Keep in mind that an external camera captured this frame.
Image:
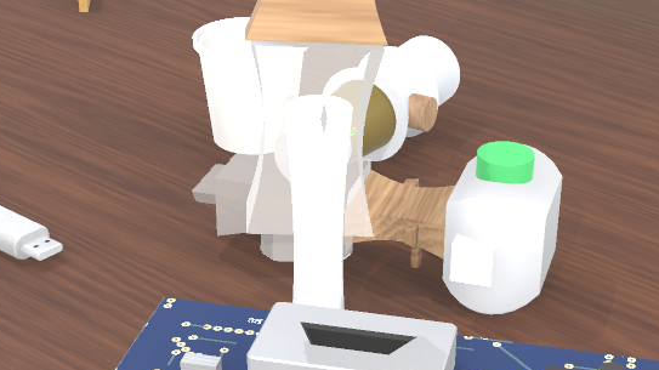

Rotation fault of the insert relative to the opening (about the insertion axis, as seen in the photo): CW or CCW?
CCW
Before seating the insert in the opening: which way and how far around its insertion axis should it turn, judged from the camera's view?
clockwise 17°
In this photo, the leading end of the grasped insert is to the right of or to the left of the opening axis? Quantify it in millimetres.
left, 9 mm
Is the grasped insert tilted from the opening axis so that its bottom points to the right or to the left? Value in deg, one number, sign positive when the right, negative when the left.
-2
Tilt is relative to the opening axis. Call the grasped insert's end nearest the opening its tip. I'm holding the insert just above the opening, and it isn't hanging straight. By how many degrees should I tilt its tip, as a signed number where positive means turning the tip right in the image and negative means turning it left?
2°
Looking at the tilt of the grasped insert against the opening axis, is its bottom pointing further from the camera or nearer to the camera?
nearer
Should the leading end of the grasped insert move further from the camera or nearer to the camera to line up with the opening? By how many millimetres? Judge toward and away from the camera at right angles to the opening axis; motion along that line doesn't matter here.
nearer, 3 mm
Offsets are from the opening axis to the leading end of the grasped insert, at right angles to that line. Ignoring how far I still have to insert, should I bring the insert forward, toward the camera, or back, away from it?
I should bring it forward.
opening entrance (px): (354, 339)
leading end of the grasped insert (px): (306, 258)
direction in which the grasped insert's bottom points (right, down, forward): [-0.06, 0.92, 0.39]
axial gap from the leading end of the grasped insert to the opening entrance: 16 mm
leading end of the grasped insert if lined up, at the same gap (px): (355, 266)
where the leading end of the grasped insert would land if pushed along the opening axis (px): (307, 331)
